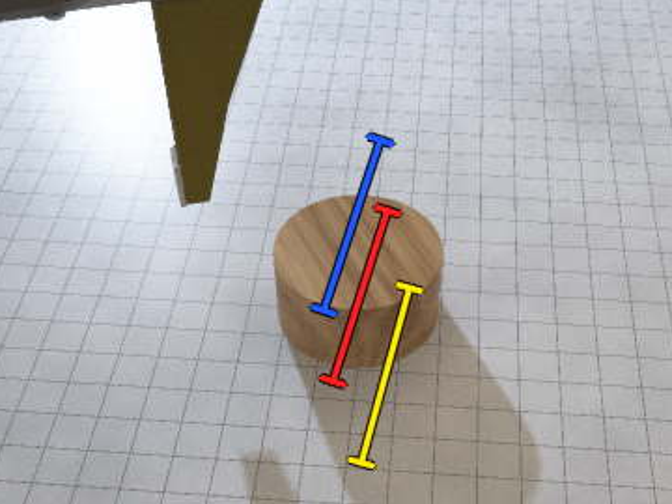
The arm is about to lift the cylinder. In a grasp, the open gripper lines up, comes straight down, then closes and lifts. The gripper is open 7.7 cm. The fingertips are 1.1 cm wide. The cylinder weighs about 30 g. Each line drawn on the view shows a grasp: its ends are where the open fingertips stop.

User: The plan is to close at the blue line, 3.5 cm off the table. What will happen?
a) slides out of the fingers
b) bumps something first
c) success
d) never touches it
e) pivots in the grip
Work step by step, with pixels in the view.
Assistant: Open fingertips: (323, 310) and (380, 140)
Way in: clear.
Between the pads: nothing. They close 1.0 cm short of it.
Answer: d
